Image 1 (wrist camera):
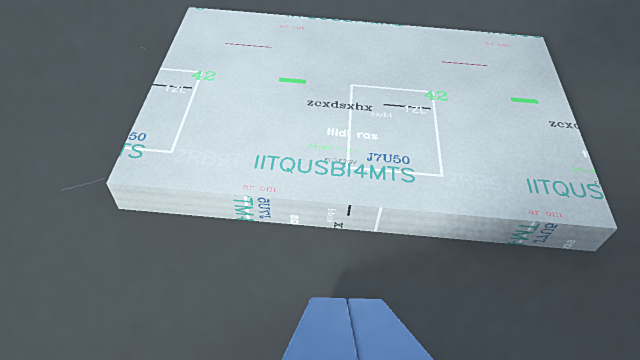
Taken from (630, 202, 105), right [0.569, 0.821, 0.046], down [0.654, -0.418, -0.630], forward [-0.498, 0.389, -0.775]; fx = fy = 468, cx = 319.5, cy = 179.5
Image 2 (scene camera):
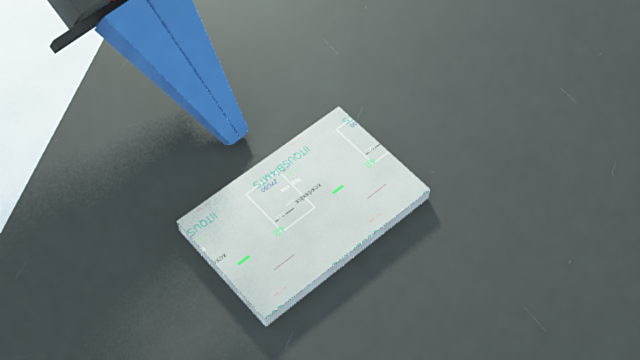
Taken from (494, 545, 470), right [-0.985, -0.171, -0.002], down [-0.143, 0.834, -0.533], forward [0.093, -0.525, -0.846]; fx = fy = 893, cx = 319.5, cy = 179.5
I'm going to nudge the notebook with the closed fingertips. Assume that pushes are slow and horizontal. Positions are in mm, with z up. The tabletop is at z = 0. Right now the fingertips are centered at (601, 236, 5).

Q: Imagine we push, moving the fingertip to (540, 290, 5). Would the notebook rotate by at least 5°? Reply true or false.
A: false

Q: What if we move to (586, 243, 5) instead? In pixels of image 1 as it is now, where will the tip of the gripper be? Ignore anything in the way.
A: (334, 248)
